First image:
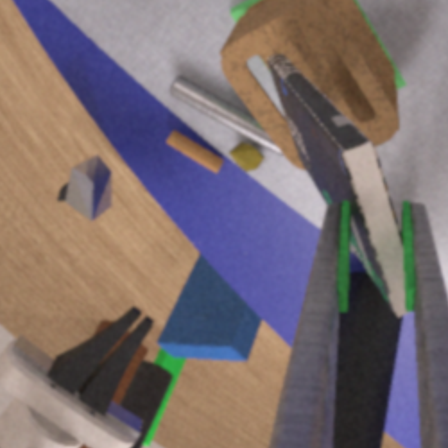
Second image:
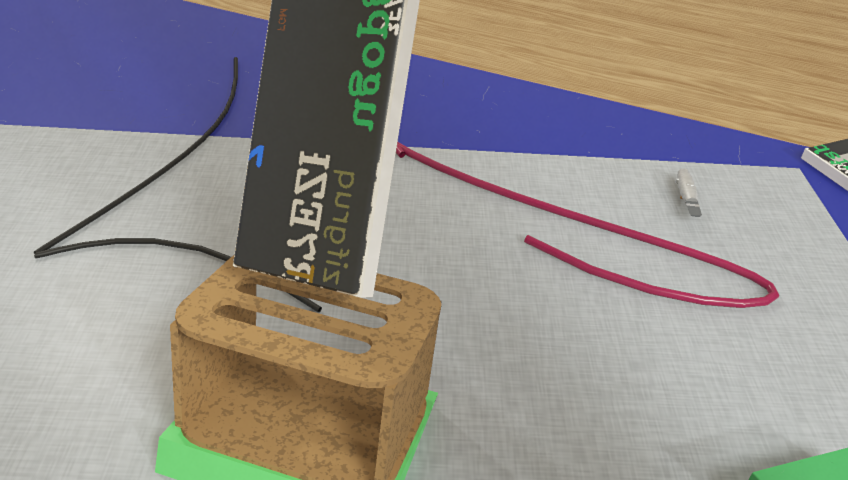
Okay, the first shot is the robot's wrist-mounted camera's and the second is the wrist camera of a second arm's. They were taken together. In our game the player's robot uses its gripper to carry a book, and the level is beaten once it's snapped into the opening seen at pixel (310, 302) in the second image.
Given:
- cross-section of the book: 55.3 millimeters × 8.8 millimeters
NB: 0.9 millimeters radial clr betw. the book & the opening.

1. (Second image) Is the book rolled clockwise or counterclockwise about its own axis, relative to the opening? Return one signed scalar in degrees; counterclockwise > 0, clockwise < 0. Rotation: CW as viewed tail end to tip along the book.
-16
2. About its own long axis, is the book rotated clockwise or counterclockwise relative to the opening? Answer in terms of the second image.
clockwise
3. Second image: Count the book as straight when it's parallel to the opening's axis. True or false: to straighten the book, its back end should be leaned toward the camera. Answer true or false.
true
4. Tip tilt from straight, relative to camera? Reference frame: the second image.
24° toward the camera.
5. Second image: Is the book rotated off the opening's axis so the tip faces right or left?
left
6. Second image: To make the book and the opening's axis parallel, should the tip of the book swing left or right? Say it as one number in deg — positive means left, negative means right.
-6
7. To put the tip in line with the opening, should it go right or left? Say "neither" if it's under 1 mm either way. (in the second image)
right
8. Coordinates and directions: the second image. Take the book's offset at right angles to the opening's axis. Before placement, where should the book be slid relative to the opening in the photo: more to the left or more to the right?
It should be slid more to the right.
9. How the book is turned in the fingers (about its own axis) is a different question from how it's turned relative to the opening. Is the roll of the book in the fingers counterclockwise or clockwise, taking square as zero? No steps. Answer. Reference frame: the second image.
counterclockwise
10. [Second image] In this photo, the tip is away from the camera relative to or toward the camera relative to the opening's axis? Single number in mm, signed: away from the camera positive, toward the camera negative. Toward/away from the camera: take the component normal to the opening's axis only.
-7
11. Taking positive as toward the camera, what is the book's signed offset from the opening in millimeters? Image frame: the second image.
+7 mm
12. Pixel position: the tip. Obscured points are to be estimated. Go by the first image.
(292,109)
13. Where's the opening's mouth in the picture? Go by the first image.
(311,90)
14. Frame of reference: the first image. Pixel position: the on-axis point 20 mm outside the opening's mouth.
(306,113)
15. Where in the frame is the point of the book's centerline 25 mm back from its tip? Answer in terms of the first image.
(303,125)
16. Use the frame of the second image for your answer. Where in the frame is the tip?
(298,280)
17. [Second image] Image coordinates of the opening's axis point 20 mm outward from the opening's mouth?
(313,253)
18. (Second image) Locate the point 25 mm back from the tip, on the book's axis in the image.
(310,207)
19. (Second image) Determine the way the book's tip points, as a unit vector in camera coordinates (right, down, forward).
[-0.16, 0.99, 0.06]
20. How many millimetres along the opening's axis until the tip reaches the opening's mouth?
13 mm
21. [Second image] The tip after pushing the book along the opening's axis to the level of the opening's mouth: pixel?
(297,312)
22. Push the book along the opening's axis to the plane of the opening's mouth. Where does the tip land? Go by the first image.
(296,94)
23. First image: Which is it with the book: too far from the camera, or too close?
Too far from the camera, 4 mm.
